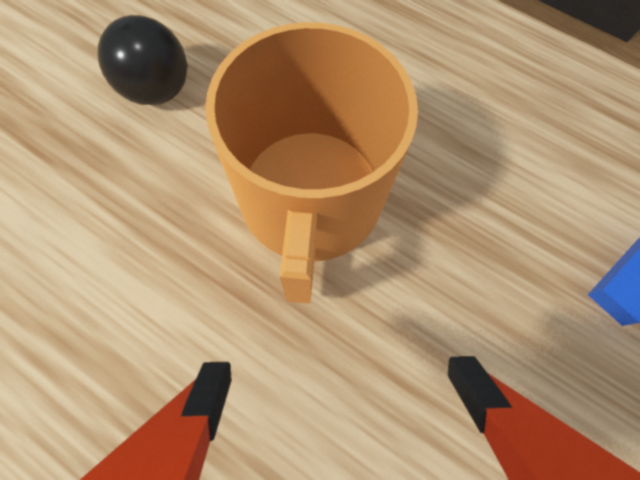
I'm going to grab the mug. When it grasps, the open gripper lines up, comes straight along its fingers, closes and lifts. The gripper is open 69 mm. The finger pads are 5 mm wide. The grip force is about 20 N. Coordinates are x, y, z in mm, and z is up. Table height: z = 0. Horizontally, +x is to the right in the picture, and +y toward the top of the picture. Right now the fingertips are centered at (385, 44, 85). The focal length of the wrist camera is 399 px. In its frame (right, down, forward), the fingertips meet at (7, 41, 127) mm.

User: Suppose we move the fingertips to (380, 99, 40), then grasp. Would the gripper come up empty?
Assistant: No.

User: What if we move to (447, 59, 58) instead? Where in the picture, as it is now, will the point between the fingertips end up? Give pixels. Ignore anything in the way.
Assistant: (489, 332)

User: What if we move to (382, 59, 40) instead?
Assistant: (325, 337)

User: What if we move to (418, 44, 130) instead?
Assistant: (511, 362)

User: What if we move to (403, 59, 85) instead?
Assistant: (395, 323)

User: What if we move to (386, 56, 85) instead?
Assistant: (344, 333)

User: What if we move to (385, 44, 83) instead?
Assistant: (339, 369)
